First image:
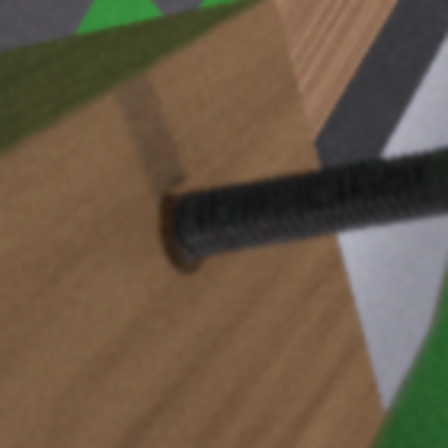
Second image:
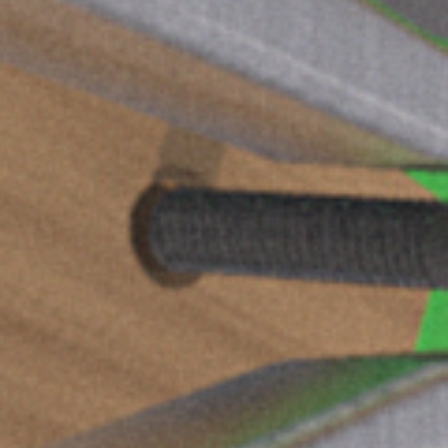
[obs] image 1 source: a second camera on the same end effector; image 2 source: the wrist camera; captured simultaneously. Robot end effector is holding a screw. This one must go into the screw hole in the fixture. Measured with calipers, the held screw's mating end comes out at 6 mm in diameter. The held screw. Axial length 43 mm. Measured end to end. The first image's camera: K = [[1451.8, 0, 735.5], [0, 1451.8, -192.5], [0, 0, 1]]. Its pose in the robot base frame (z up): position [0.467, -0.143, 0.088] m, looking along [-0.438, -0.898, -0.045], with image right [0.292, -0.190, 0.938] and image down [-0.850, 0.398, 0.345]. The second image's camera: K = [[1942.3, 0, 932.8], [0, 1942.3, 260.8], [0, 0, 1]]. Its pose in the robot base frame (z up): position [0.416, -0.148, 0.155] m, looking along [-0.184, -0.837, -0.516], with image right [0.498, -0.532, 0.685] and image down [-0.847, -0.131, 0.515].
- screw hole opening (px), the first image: (185,224)
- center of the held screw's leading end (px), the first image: (188,225)
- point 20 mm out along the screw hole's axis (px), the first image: (403,181)
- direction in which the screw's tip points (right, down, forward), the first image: [-0.98, 0.19, 0.09]
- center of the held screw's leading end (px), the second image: (178,228)
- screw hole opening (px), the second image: (176,227)
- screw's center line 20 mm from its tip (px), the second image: (419,243)
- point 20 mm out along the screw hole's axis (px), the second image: (414,230)
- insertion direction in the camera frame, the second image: [-0.92, -0.02, 0.39]
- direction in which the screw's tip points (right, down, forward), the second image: [-0.92, -0.05, 0.38]
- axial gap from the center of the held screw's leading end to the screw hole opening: 0.3 mm
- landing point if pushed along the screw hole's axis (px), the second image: (176,228)
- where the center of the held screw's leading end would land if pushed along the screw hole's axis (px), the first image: (185,225)

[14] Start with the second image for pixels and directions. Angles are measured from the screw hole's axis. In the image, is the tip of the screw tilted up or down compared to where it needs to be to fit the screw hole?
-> up

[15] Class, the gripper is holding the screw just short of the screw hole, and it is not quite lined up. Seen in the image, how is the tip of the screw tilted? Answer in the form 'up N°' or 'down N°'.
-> up 2°

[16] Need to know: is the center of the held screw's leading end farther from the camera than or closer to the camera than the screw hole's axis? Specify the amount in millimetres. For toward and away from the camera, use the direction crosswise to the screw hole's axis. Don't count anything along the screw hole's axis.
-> 0.0 mm

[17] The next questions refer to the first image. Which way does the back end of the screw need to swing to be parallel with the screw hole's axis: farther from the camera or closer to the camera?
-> closer
